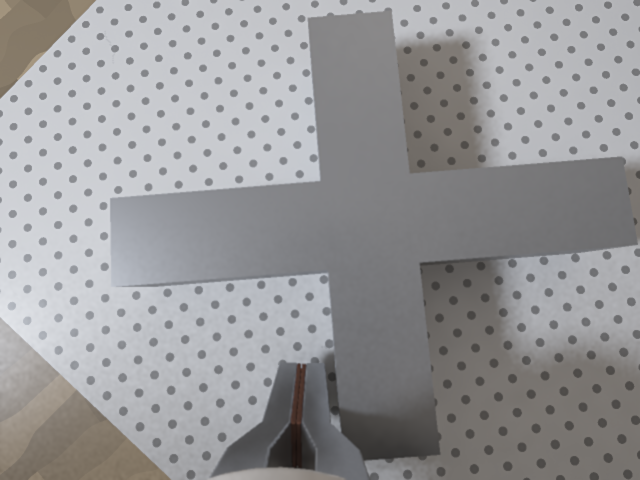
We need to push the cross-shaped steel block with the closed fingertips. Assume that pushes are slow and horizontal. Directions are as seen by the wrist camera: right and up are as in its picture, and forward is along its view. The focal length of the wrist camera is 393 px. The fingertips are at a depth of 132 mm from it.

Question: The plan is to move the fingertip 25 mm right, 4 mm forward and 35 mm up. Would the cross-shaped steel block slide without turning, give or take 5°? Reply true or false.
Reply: false

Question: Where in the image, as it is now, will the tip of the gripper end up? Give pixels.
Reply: (373, 279)

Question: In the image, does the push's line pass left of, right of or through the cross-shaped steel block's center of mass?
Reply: Right of it

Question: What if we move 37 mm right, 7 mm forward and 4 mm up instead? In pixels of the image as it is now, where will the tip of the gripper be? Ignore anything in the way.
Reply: (406, 368)

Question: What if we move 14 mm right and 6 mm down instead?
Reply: (343, 405)
